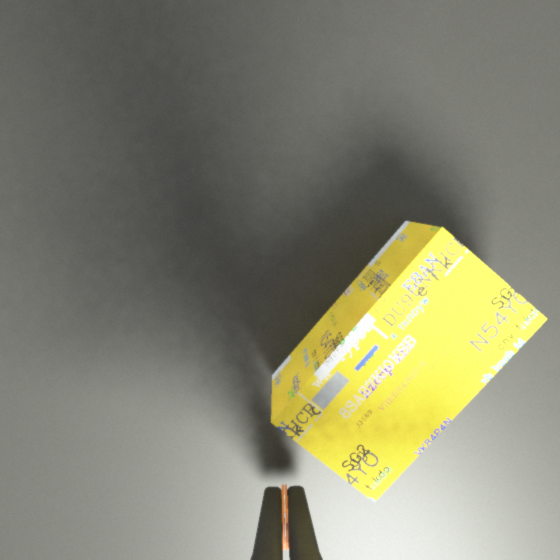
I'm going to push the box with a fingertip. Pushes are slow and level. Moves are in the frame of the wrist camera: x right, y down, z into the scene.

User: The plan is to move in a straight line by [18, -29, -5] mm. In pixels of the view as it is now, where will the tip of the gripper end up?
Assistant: [343, 410]

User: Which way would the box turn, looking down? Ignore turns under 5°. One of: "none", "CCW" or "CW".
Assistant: none
